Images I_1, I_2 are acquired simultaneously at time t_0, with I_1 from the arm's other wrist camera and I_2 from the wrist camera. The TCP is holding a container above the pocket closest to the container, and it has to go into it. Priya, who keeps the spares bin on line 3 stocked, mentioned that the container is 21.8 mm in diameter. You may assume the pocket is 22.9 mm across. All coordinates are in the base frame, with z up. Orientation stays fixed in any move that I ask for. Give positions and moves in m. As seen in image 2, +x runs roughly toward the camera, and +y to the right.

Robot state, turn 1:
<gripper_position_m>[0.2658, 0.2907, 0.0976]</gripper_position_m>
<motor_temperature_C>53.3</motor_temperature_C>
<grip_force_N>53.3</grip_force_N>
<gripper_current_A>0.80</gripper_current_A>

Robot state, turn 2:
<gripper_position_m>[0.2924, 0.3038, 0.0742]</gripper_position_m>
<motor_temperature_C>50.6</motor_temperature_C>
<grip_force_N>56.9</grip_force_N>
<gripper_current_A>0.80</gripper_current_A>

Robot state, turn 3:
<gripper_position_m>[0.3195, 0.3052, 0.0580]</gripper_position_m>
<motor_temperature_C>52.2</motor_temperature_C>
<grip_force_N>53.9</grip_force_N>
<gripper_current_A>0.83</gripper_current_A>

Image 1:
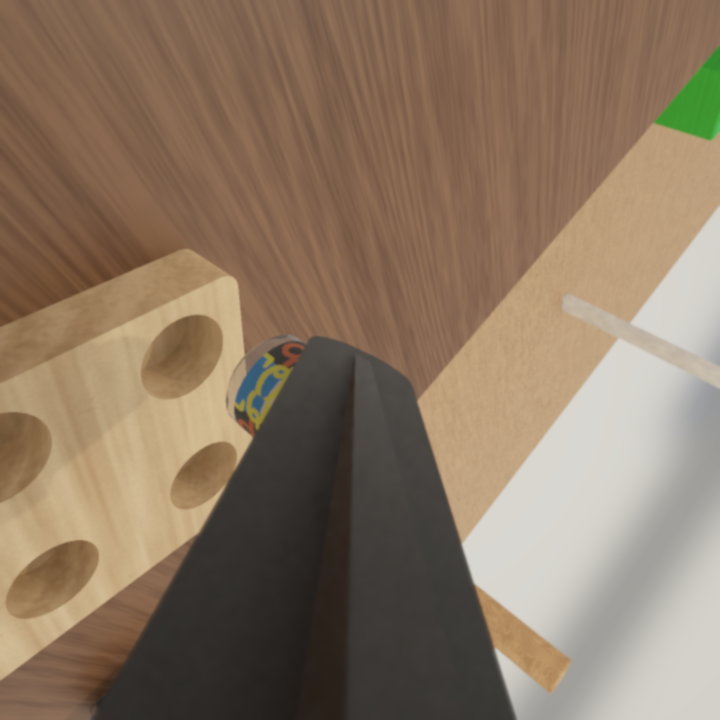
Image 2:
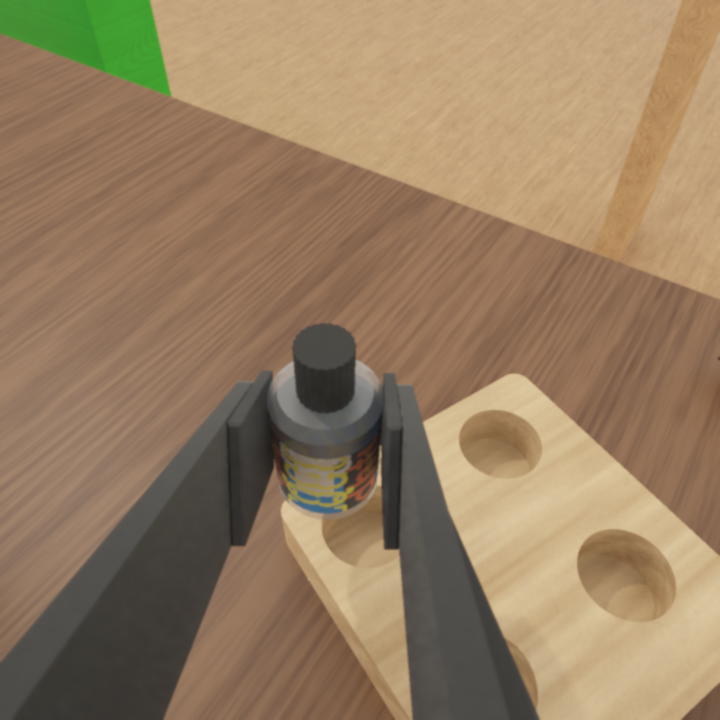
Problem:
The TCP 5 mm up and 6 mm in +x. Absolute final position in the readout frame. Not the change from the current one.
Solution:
[0.3255, 0.3052, 0.0630]

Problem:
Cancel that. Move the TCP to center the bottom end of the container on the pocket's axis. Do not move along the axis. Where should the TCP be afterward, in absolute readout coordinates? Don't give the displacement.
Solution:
[0.3179, 0.3140, 0.0580]

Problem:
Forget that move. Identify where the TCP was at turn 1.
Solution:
[0.2658, 0.2907, 0.0976]

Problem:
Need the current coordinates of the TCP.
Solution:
[0.3195, 0.3052, 0.0580]
